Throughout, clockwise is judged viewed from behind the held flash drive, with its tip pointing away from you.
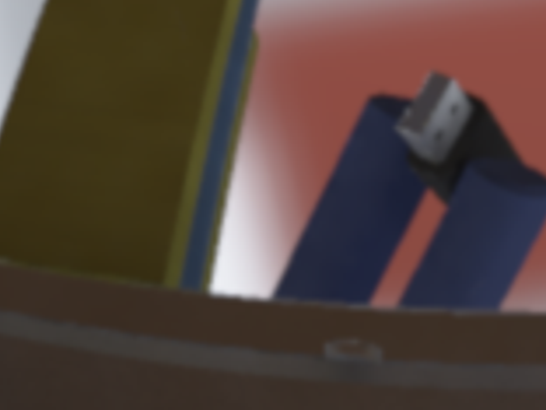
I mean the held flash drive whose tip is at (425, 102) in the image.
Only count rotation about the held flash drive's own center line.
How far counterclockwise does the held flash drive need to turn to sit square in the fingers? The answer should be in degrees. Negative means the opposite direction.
+9.4
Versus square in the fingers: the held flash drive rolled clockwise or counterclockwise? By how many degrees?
9.4 degrees clockwise
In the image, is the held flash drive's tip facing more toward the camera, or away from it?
toward
